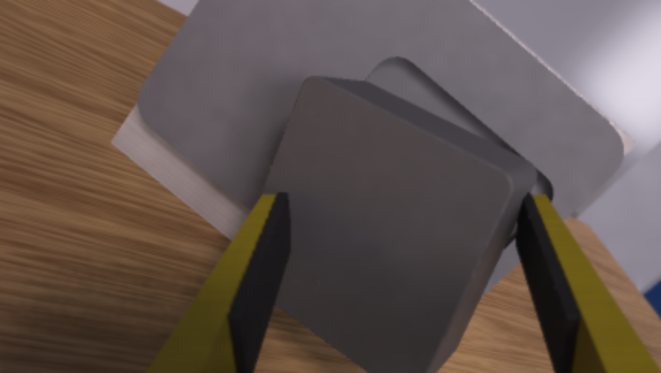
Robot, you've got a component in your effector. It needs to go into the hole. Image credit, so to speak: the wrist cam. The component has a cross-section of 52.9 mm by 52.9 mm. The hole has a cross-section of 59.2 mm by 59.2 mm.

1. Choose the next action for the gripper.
Swing the component's rear end 19.6 deg right and 8.6 deg away from the camera, pivoting on its leading end. Twist it 19.3 deg clockwise, as seen from its rear end. Then push it straight in.

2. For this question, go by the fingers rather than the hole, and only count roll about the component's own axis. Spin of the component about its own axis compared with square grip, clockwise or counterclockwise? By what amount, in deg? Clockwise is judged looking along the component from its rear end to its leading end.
Clockwise, 24.6 deg
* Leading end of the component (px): (403, 213)
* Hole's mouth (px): (408, 196)
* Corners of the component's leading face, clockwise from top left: (358, 76), (542, 167), (451, 359), (289, 250)
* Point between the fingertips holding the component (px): (404, 218)
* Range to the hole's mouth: 15.6 cm
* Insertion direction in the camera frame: [0.15, -0.26, 0.95]
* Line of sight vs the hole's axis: 24.9 deg
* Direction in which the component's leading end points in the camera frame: [0.41, 0.00, 0.91]
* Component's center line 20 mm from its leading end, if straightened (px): (389, 251)
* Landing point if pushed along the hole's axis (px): (410, 193)
